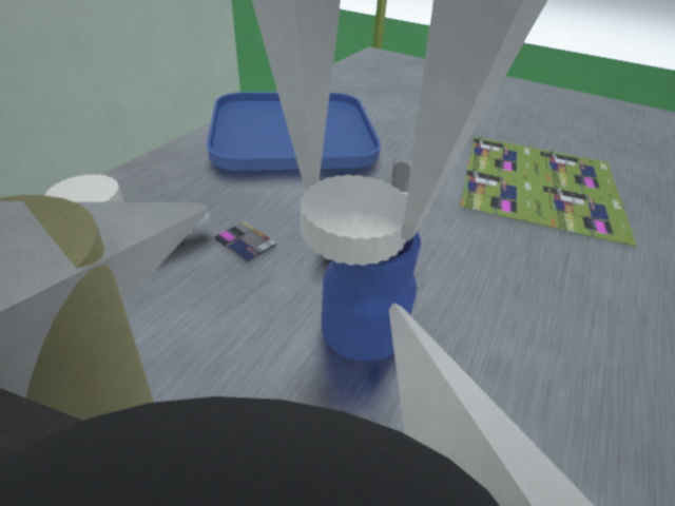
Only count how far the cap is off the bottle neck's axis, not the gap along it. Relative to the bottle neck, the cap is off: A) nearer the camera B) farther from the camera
A

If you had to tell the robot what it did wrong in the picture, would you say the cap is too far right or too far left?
I'd say it's too far left.
